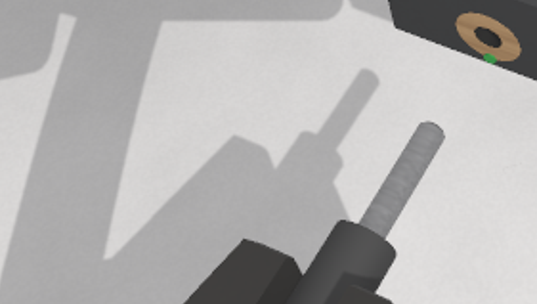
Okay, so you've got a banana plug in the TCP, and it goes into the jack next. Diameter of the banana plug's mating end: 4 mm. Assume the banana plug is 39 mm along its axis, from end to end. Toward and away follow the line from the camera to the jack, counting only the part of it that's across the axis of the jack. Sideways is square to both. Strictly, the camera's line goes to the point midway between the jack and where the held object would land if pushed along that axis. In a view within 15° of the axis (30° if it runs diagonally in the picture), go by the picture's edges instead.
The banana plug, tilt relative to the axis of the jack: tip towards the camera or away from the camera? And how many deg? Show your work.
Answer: If it were straight, the banana plug would be seen about 66° from end-on
It's seen about 66° from end-on
Its back end leans 66 - 66 = 0°
Answer: 0°
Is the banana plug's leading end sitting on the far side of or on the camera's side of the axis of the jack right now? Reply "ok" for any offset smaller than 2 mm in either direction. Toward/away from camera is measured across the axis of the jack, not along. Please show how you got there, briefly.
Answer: Tip at [434, 127], jack at [488, 37]
Gap along the axis ≈ 16.1 mm
Pushed straight in, it lands at [487, 39]
Its miss has a component of 2.4 px away from the camera
Scale that way ≈ 3.47 px/mm
Offset = 2.4 / 3.47 = 0.7 mm
Answer: ok
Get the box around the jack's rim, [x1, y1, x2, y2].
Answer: [474, 26, 502, 47]
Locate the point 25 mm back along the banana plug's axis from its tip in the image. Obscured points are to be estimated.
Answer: [337, 287]
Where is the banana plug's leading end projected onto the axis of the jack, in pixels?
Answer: [434, 125]
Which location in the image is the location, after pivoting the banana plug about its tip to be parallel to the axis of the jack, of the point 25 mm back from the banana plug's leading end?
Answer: [337, 287]
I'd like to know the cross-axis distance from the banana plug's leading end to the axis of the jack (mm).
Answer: 0.7 mm
